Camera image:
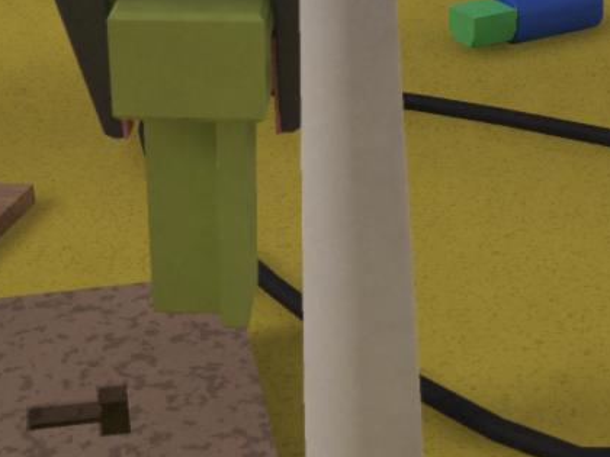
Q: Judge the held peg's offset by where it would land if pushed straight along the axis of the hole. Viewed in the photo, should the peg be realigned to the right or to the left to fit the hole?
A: Left
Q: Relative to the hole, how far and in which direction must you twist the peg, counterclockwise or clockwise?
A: Twist it 11.6° counterclockwise.
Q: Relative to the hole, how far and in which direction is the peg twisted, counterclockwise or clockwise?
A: It's twisted 11.6° clockwise.
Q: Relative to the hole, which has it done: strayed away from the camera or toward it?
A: away
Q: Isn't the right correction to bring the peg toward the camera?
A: Yes
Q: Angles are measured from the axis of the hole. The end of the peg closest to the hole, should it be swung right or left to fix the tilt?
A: It should be swung right.
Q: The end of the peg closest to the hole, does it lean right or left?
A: It leans left.
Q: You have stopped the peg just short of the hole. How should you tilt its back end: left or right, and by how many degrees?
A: Left, 2.9°
